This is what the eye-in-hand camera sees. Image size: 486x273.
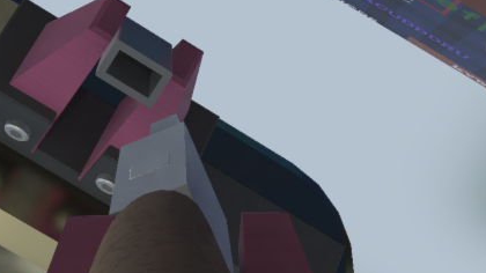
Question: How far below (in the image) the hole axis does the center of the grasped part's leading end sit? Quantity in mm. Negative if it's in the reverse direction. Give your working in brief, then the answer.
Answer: Tip at (173, 142), hole at (134, 74)
Gap along the axis ≈ 23.2 mm
Pushed straight in, it lands at (173, 101)
Its miss has a component of 27.7 px toward the bottom of the picture
Scale that way ≈ 6.15 px/mm
Offset = 27.7 / 6.15 = 4.5 mm
Answer: 4.5
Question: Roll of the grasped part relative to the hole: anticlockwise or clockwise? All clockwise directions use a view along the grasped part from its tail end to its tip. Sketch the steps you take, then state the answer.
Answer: Across its tip, its midline runs from (161, 147) to (186, 137)
Matched to the hole, that would run from (166, 153) to (181, 131)
So it's rolled about 35° clockwise
Answer: clockwise
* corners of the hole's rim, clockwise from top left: (119, 49), (162, 75), (148, 98), (105, 72)
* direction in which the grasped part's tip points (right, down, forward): [-0.04, -0.21, 0.98]
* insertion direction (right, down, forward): [-0.04, -0.21, 0.98]
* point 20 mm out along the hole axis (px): (128, 105)
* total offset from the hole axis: 7.7 mm
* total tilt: 0°
